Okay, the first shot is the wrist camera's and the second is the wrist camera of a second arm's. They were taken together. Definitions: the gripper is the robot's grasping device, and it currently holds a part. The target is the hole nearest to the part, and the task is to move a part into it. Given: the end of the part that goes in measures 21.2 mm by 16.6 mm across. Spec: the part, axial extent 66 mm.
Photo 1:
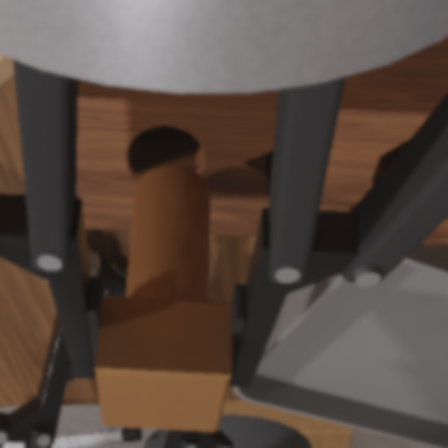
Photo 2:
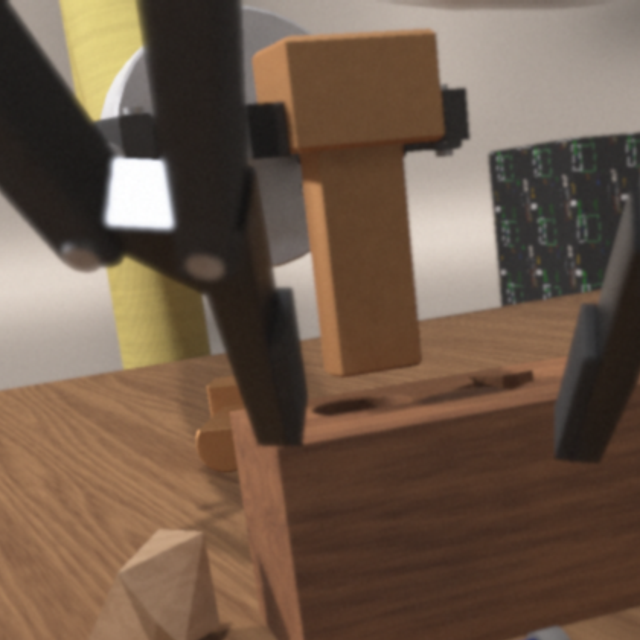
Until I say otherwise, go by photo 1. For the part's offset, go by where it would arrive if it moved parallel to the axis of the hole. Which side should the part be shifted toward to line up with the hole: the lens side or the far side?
the lens side

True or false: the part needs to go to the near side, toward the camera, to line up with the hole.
True

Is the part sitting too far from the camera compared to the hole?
Yes

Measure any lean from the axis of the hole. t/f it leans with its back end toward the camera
false

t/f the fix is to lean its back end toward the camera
true

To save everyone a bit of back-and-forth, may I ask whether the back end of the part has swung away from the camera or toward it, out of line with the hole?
Away

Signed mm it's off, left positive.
-2.4 mm

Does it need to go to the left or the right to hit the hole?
left
